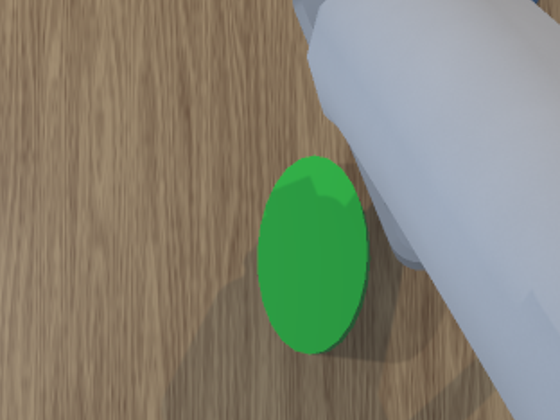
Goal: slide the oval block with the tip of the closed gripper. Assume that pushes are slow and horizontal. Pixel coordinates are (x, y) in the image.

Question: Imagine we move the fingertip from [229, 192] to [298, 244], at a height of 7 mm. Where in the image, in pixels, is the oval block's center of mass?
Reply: [315, 256]

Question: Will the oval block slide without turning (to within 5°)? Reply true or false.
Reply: true
